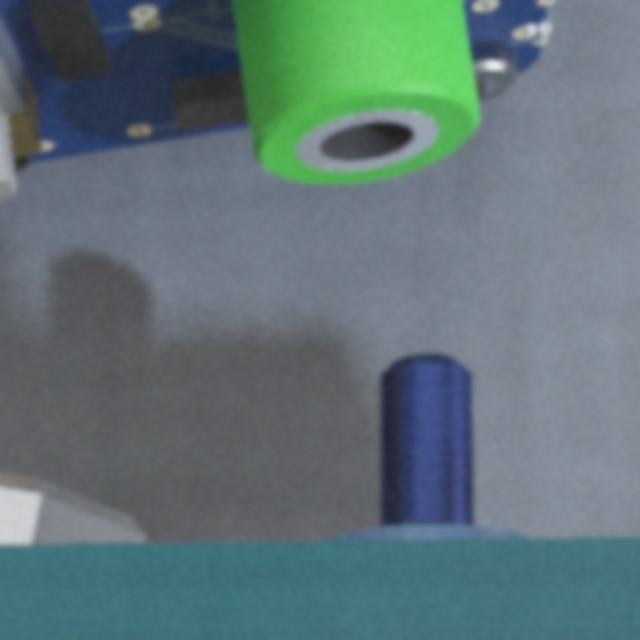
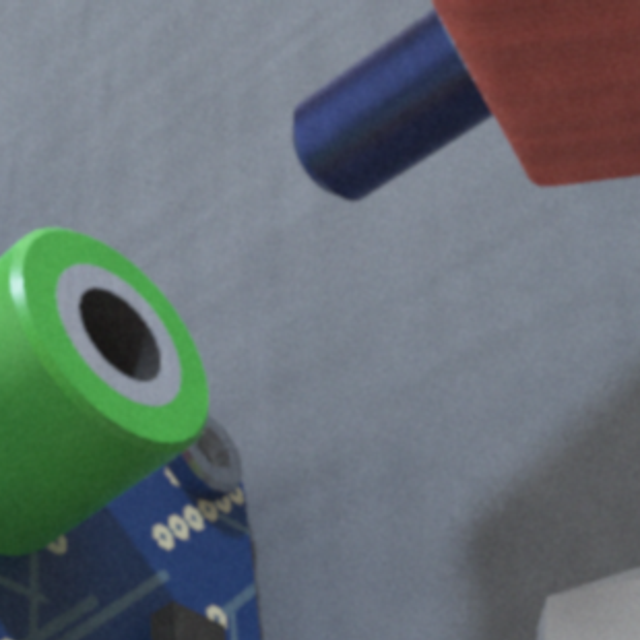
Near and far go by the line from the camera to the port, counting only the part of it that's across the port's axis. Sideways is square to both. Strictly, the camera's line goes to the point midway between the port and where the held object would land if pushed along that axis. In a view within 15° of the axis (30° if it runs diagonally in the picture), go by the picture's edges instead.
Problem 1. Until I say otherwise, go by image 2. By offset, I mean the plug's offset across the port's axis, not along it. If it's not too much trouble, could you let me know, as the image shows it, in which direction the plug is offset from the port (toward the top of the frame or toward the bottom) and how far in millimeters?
Toward the top of the frame, 0.9 mm
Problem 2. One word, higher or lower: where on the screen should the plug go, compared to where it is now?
lower
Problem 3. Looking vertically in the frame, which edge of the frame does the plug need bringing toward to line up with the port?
The bottom edge
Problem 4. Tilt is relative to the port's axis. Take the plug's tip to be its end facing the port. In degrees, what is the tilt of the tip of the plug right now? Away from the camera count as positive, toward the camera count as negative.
+7°
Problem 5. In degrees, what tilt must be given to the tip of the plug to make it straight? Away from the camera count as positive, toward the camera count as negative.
-7°
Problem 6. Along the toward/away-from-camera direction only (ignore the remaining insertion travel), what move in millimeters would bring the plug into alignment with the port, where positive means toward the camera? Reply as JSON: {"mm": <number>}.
{"mm": 1.3}
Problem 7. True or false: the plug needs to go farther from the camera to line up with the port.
False
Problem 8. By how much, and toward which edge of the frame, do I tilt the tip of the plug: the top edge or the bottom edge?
4° toward the bottom edge
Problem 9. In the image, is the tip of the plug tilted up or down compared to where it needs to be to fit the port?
up
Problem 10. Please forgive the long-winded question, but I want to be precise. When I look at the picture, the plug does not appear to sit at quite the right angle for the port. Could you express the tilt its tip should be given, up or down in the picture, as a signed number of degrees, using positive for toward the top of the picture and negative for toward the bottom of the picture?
-4°
